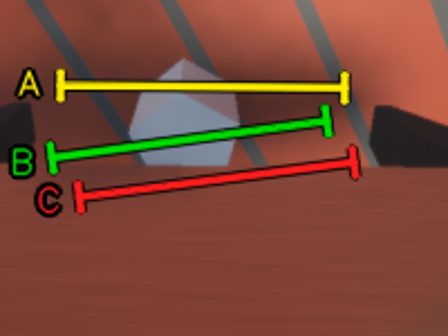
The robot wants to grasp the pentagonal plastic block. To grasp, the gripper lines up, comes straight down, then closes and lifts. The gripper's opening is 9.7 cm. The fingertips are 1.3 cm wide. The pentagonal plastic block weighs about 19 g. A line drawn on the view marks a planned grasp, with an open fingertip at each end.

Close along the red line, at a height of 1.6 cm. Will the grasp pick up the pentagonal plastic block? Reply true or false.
false
